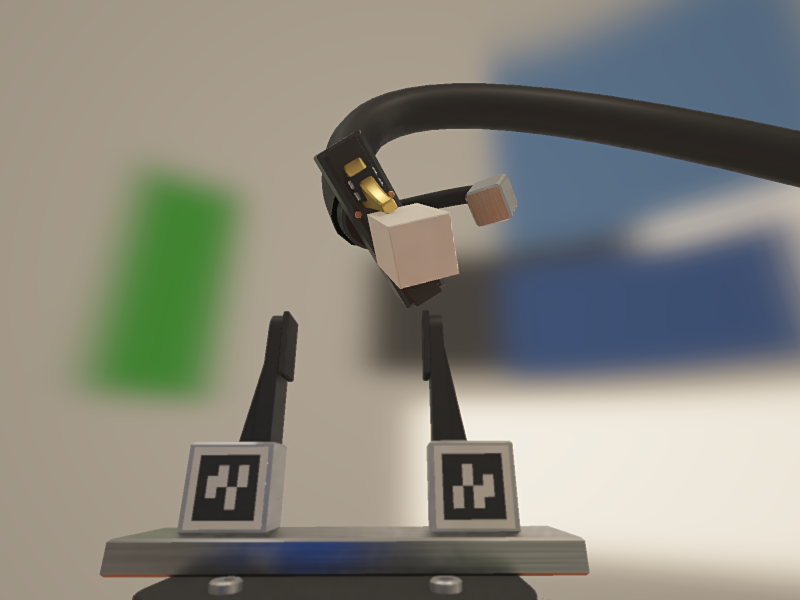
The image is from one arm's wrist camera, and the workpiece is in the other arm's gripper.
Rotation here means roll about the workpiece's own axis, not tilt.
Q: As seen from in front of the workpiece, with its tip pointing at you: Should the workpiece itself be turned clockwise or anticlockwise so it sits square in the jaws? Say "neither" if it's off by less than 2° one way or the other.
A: Anticlockwise
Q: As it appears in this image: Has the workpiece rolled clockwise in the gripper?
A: Yes
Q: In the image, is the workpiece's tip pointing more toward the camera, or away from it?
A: Toward
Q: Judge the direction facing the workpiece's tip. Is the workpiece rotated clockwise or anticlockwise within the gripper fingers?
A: Clockwise
